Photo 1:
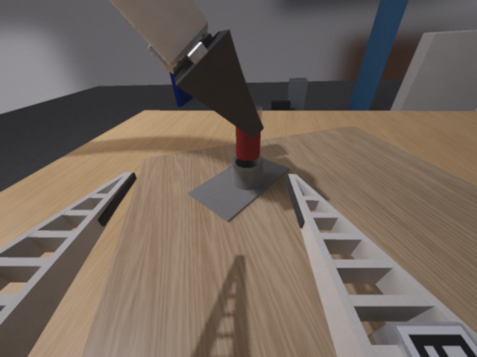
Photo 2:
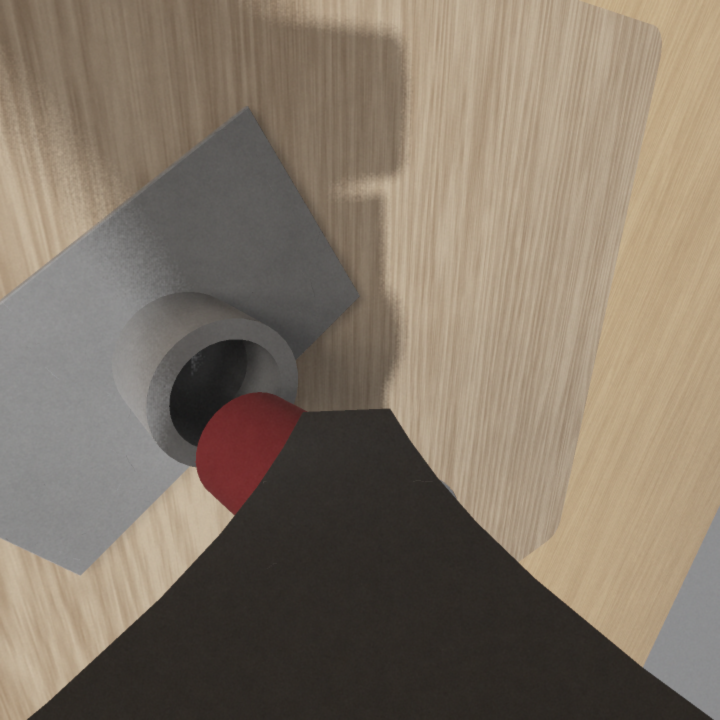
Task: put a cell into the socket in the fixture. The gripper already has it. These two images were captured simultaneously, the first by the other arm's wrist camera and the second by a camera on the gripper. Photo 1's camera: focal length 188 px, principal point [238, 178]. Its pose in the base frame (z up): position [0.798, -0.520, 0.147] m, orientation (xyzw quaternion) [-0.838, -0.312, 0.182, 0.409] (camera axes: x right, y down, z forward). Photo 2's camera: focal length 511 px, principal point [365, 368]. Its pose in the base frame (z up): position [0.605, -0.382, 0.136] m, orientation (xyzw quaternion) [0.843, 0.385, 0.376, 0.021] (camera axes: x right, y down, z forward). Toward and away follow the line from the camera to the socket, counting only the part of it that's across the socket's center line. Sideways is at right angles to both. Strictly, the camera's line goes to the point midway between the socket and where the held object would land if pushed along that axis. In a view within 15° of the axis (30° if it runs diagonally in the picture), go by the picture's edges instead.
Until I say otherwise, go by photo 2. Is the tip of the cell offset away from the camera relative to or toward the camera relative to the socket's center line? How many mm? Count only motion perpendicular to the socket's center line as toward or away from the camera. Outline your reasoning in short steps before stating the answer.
Photo 2: tip at [250, 446], socket at [229, 396]
Photo 1: tip at [247, 155], socket at [247, 161]
Let g be the gap along the axis, d the offset away from photo 2's camera, and s the offset downward in photo 2
s ≈ 5.4 mm
In photo 2 it looks 11.1 mm out along the axis: 0.55 g + 0.83 d - 0.03 s = 11.1
In photo 1 it looks 6.4 mm out along the axis: 0.85 g - 0.33 d - 0.41 s = 6.4
Solving: g = 12.3 mm, d = 5.5 mm
=> Away, 5.5 mm
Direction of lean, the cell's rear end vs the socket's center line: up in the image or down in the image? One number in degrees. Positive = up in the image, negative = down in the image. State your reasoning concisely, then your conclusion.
Tip at [250, 446]
10 mm back along its center line: [273, 463]
If it were straight, that would be at [271, 467]
The difference has a component of 4.4 px up in the image
At about 4.85 px/mm, that's 4.4 / 4.85 = 0.9 mm
Its rear end leans asin(0.9 / 10) = 5° that way, so its tip points down in the image
=> 5
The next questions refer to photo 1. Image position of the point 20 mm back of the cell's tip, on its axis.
[248, 138]
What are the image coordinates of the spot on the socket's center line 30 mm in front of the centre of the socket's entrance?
[246, 137]
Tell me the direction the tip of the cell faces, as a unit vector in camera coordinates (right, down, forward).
[0.01, 0.85, 0.53]
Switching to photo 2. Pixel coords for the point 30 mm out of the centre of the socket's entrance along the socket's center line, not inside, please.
[294, 451]
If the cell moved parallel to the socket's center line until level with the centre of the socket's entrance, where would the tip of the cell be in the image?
[227, 424]
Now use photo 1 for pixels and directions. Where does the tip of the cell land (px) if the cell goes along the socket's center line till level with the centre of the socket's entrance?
[248, 164]
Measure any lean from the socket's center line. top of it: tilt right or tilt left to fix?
left
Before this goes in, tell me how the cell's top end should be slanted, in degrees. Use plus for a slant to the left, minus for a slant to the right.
+2°
